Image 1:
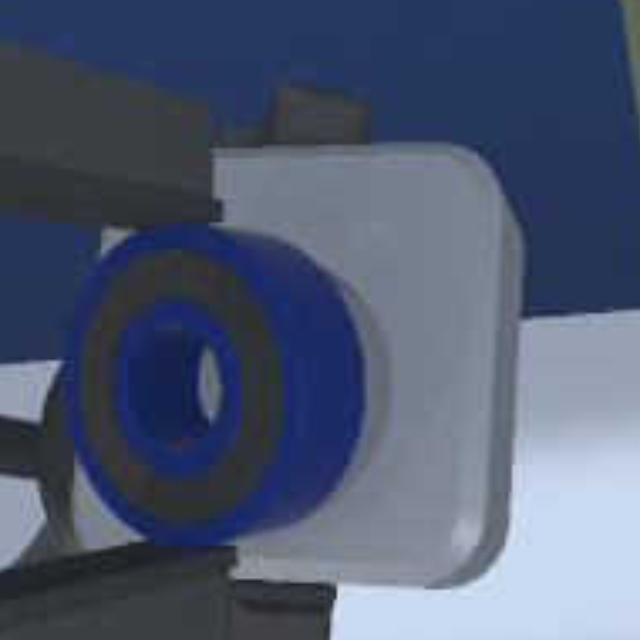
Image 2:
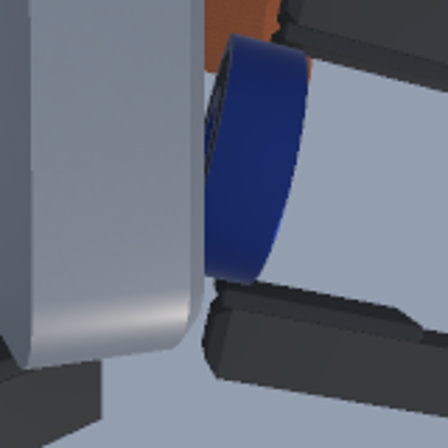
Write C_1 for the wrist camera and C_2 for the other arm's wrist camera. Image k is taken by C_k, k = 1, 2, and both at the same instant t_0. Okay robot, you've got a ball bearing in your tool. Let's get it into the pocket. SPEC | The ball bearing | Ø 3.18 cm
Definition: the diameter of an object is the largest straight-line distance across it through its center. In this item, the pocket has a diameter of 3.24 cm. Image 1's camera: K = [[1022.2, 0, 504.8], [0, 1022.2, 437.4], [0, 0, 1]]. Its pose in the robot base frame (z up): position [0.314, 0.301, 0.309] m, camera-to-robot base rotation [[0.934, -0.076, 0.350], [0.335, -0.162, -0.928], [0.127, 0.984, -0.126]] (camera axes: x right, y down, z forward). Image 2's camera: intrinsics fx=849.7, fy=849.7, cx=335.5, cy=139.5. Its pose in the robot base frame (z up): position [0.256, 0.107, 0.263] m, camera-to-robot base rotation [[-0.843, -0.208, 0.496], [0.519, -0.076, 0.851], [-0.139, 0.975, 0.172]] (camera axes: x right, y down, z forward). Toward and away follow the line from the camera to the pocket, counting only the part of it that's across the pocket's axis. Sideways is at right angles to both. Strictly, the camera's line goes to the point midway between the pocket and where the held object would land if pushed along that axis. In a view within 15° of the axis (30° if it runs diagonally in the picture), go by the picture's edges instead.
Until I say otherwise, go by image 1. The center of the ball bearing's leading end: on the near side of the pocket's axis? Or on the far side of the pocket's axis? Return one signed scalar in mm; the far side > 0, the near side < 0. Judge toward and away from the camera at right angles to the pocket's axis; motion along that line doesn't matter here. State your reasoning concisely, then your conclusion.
Image 1: leading end at (241, 384), pocket at (255, 391)
Image 2: leading end at (203, 150), pocket at (146, 145)
Let g be the gap along the axis, d the offset away from image 1's camera, and s the offset downward in image 1
s ≈ 0.0 mm
In image 1 it looks 1.7 mm out along the axis: 0.45 g + 0.89 d = 1.7
In image 2 it looks 7.3 mm out along the axis: 0.96 g + 0.26 d + 0.09 s = 7.3
Solving: g = 8.2 mm, d = -2.2 mm
Answer: -2.2
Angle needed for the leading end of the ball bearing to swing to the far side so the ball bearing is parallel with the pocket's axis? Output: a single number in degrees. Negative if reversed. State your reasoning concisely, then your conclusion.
Leading end at (241, 384)
10 mm back along its center line: (170, 387)
If it were straight, that would be at (196, 362)
The difference has a component of 16.2 px to the far side
At about 9.37 px/mm, that's 16.2 / 9.37 = 1.7 mm
Its tail end leans asin(1.7 / 10) = 10° that way, so its leading end points to the near side
Answer: 10
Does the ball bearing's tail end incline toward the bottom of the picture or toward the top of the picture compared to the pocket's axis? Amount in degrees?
Down, 19°
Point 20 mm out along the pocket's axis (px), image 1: (167, 348)
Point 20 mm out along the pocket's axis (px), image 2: (291, 143)
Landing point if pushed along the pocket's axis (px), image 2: (142, 152)
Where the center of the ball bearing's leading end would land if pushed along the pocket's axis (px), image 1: (272, 399)
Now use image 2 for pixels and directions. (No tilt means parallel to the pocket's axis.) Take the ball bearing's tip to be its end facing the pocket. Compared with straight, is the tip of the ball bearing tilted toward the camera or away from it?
The tip is tilted 16° away from the camera.
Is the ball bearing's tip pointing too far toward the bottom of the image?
No
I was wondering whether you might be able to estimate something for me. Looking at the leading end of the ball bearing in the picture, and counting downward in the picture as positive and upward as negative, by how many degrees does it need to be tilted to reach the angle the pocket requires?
+14°
